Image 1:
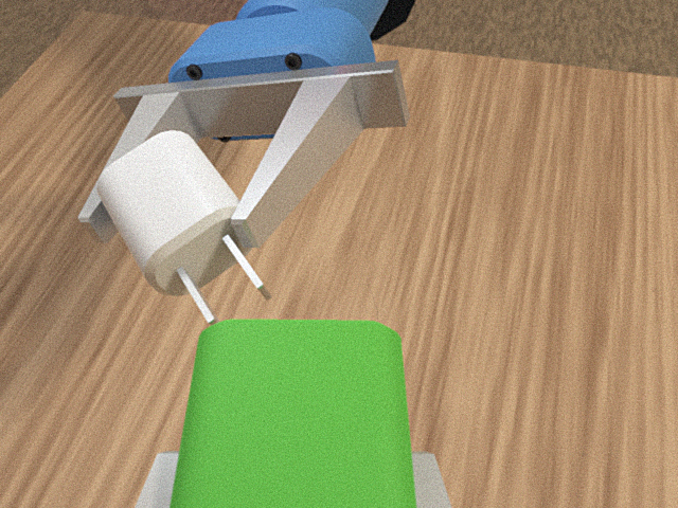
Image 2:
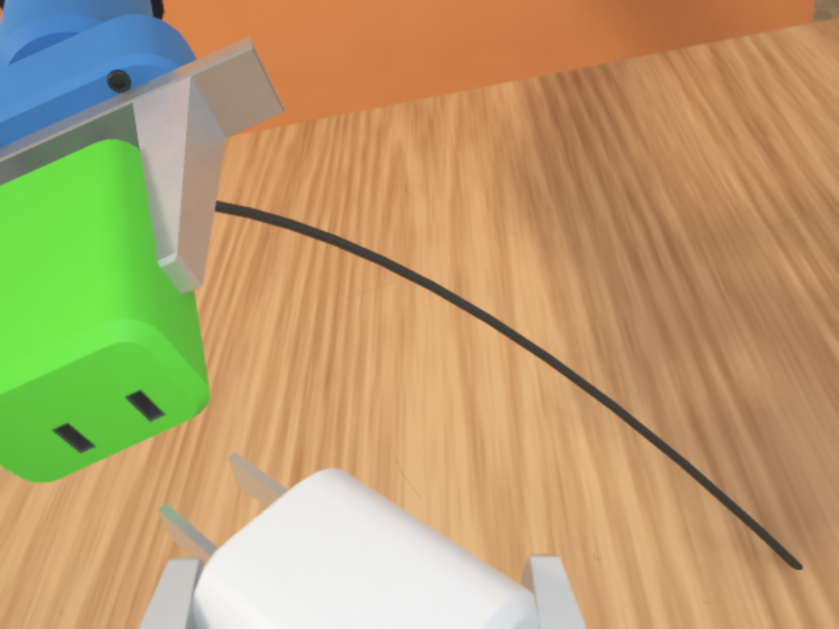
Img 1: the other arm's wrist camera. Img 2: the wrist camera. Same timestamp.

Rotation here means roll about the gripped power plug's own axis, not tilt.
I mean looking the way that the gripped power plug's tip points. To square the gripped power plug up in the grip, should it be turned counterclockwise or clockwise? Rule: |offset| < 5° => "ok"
Clockwise
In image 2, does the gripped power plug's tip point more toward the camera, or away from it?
Away
